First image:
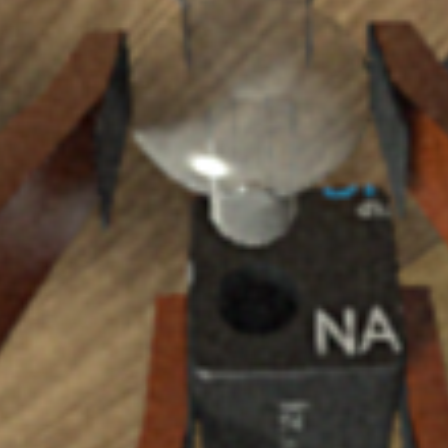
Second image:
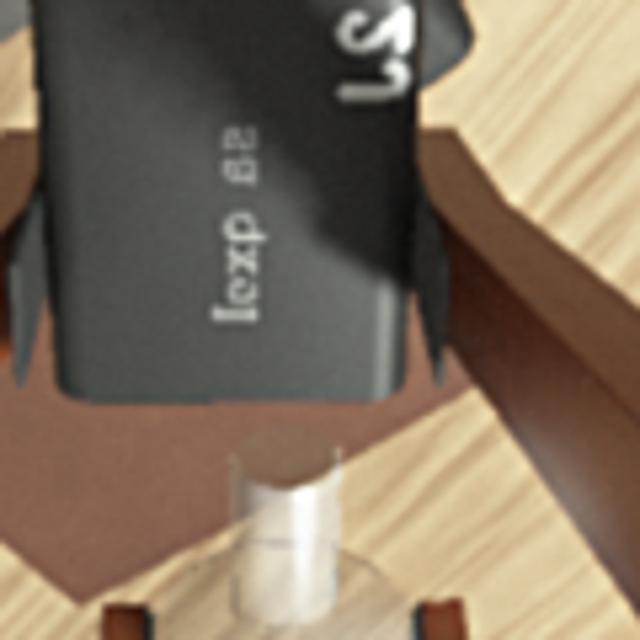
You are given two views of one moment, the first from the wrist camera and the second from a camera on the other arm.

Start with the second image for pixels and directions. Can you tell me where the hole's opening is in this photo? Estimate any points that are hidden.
(289, 325)
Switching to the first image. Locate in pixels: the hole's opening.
(257, 298)
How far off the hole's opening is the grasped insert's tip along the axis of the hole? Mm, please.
19 mm
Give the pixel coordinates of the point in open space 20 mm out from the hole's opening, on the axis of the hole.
(254, 226)
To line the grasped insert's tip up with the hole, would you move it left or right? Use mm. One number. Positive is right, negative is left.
0
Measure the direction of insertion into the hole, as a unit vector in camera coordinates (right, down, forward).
[0.03, 0.74, 0.68]
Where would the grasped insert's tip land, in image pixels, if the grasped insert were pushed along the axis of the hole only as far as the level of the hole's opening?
(256, 281)
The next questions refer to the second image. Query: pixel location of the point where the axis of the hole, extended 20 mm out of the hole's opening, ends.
(286, 482)
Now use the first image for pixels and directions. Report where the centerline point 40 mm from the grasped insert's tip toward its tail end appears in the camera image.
(247, 21)
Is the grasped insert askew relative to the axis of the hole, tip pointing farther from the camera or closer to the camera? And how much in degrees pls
0°
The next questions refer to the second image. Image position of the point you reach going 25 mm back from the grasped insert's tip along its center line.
(283, 626)
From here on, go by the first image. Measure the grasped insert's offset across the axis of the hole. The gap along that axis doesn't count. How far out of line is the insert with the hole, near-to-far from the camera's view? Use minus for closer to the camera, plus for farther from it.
+3 mm
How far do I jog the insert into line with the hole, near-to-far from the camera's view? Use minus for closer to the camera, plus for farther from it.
-3 mm
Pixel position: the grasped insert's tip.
(254, 211)
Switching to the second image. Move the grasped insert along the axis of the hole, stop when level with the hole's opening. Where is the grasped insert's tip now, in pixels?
(288, 307)
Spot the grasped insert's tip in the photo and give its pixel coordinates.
(286, 457)
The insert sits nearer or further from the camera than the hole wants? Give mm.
Further, 3 mm.
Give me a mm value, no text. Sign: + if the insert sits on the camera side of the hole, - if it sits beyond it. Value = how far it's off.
-3
